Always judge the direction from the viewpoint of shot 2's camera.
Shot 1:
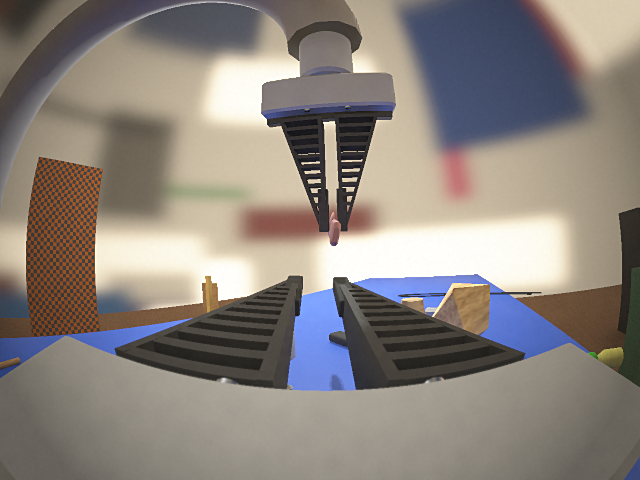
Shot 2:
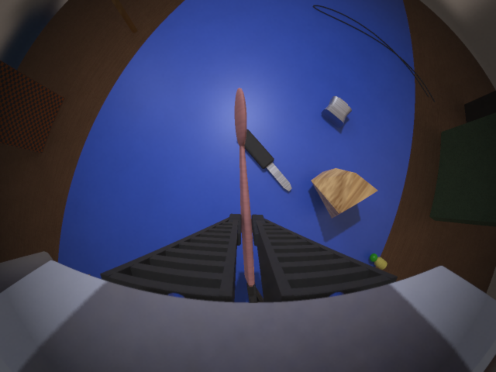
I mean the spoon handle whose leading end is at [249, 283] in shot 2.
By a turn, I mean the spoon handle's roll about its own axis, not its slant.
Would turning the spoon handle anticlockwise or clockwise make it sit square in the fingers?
clockwise
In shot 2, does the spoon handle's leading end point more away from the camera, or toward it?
away
